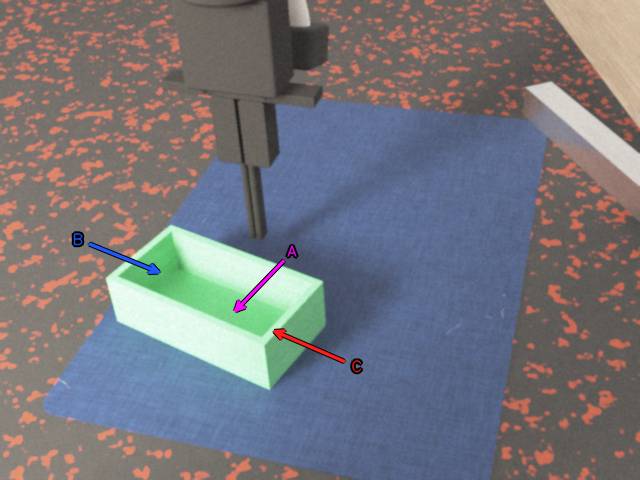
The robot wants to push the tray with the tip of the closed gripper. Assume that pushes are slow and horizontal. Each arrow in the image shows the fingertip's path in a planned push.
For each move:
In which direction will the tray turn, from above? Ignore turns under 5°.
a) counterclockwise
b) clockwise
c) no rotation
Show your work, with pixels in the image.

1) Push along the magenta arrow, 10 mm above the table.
Center of mass: (217, 306)
Path: (283, 261) to (236, 310)
Looking along the push, its line passes 9 mm left of the center of mass.
Pushing on the left turns it clockwise.
Answer: b
